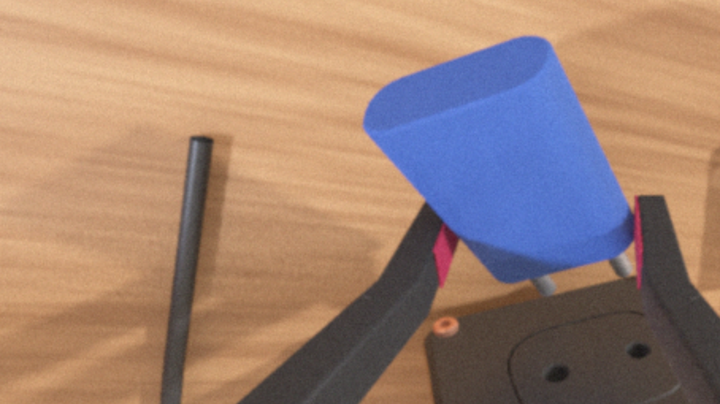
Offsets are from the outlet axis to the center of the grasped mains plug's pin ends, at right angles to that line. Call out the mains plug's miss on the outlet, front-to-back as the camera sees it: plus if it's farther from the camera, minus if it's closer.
+17 mm
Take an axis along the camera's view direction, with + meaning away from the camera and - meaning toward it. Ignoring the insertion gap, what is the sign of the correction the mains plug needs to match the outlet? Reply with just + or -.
-
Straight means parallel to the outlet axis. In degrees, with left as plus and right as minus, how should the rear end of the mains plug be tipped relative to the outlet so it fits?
-18°
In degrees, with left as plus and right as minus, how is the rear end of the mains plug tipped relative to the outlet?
+18°
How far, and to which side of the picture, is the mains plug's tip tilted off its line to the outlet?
18° to the right
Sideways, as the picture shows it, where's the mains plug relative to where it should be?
Too far left
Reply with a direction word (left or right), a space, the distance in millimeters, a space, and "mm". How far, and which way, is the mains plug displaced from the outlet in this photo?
left 2 mm
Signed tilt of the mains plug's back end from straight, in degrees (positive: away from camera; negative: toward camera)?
-23°
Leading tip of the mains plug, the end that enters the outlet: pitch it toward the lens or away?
Toward the lens
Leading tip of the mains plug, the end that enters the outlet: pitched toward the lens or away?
Away
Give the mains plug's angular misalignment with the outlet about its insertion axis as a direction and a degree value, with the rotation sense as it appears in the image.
clockwise 21 deg
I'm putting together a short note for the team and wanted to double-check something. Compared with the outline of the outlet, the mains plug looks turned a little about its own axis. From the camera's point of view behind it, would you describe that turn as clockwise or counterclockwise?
Clockwise
